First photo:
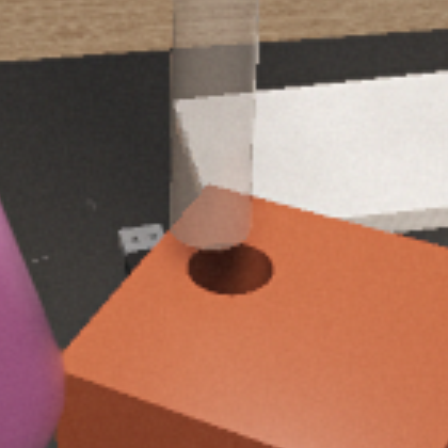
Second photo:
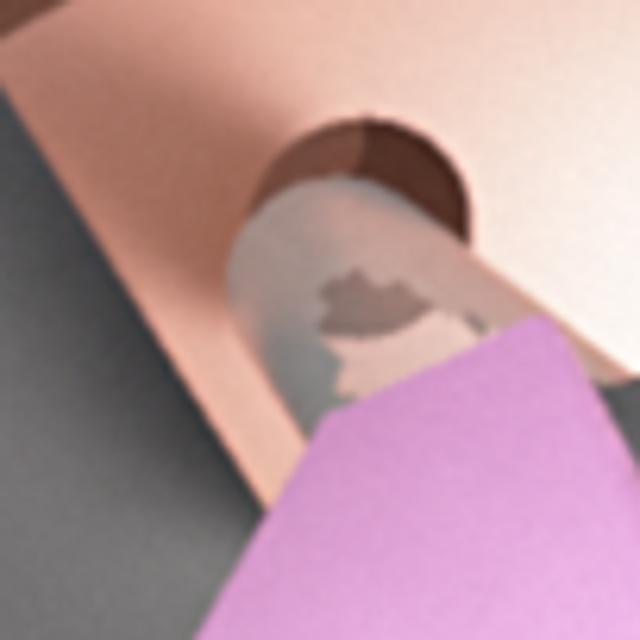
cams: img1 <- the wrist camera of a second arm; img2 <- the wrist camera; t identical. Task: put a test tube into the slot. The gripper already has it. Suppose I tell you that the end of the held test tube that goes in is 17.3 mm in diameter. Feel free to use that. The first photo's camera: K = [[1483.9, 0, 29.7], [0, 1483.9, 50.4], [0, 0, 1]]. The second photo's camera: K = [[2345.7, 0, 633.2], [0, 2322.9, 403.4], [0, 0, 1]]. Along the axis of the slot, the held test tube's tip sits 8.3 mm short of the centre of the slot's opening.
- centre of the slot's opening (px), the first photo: [230, 268]
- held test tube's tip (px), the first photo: [209, 231]
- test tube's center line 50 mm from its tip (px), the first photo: [215, 19]
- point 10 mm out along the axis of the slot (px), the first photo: [229, 230]
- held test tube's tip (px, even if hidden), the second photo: [334, 285]
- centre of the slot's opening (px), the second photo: [362, 229]
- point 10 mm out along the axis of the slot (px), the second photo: [391, 259]
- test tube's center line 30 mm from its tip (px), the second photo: [413, 369]
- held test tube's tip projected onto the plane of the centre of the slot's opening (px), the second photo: [312, 259]
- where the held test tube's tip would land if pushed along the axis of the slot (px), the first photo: [210, 262]
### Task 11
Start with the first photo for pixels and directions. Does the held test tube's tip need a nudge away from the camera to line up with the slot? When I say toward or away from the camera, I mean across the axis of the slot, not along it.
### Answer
no
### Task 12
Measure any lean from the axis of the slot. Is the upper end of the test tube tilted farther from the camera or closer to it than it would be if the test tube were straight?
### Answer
farther
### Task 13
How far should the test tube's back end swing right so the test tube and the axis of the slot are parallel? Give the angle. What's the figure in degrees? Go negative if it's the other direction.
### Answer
-1.9
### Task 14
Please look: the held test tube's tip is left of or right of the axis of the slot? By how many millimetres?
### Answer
left, 4 mm
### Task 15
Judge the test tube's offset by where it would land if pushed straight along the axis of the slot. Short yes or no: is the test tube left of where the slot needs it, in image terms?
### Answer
Yes
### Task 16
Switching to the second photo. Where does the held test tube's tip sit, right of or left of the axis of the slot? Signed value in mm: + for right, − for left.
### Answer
-4
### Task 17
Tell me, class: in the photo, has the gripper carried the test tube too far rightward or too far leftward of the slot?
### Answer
It has carried it too far leftward.
